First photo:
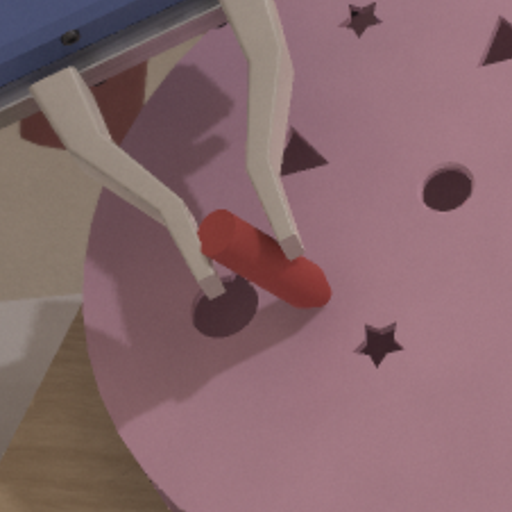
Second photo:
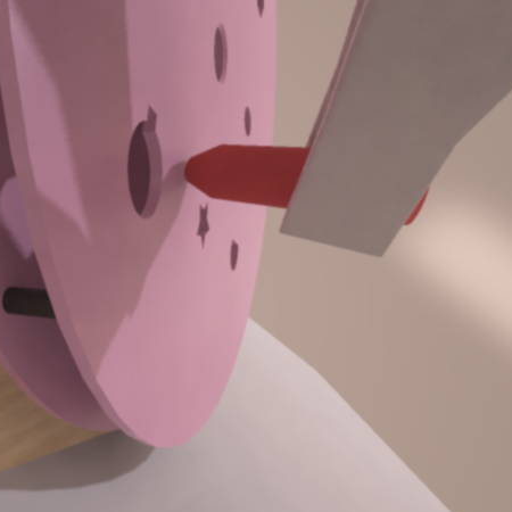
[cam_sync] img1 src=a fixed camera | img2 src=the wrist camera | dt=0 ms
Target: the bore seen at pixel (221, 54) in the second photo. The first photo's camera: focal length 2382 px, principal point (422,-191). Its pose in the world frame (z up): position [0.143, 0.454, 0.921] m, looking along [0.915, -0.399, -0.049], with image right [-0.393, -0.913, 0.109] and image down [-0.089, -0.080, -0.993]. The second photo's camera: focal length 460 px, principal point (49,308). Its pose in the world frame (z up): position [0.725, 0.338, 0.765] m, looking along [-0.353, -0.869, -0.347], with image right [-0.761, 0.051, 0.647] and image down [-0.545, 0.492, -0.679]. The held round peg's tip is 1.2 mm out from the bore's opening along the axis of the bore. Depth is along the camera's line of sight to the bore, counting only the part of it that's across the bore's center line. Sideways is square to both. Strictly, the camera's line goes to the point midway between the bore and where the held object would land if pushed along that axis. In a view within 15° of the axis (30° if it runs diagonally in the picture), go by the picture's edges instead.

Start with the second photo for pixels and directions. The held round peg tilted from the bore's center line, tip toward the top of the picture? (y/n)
yes

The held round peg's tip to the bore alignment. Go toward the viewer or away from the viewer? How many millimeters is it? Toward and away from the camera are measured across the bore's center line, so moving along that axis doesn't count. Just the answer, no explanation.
33.3 mm away

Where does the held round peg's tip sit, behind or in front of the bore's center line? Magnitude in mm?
33.3 mm in front

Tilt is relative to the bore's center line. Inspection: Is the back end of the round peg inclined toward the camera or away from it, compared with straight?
The back end is inclined 21° toward the camera.

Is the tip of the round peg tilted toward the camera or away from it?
away

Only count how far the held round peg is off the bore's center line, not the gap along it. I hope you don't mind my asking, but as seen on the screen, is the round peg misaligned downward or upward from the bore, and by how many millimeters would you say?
Downward, 25.2 mm

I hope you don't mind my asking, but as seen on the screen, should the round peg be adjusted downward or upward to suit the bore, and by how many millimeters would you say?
Upward, 25.2 mm
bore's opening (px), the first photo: (445,187)
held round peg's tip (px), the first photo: (321,295)
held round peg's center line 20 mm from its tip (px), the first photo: (274,267)
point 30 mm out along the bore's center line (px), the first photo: (417,118)
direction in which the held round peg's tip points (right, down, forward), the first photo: [0.55, 0.48, 0.69]
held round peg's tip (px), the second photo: (192,169)
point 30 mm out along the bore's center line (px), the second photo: (355,27)
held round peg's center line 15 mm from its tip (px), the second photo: (253,175)
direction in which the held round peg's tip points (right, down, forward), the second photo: [-0.61, -0.30, 0.73]
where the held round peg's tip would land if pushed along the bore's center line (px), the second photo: (187,170)
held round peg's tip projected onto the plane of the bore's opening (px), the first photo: (323,298)
